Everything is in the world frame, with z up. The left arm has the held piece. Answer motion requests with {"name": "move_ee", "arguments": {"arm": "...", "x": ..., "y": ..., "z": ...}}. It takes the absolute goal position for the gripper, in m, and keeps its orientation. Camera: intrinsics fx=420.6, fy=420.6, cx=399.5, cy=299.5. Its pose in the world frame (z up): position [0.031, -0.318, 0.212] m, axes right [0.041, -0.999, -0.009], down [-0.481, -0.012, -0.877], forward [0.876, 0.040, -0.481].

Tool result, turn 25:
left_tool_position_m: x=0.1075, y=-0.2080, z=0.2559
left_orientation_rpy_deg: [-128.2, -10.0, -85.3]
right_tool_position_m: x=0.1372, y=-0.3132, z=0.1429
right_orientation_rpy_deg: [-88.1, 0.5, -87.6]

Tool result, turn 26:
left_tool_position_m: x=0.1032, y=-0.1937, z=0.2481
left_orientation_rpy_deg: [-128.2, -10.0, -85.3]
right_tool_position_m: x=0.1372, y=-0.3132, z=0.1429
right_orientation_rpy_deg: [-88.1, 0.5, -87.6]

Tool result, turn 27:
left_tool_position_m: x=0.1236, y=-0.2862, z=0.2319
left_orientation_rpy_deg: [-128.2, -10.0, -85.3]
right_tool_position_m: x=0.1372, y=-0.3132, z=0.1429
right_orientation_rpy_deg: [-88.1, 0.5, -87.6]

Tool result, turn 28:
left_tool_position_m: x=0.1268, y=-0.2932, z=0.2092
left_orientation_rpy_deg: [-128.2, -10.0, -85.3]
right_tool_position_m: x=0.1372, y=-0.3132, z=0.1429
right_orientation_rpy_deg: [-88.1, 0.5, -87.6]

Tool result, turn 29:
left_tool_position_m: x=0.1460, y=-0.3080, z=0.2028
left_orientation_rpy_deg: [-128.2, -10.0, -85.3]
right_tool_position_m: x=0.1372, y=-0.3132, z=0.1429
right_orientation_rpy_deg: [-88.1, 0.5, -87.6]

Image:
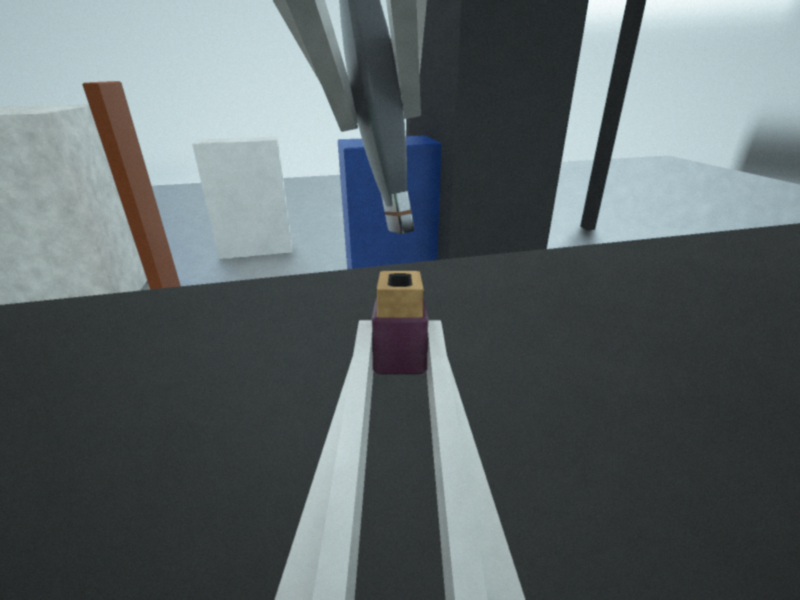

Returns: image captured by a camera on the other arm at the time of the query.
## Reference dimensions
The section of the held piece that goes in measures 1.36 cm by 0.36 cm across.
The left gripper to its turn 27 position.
{"name": "move_ee", "arguments": {"arm": "left", "x": 0.1236, "y": -0.2862, "z": 0.2319}}
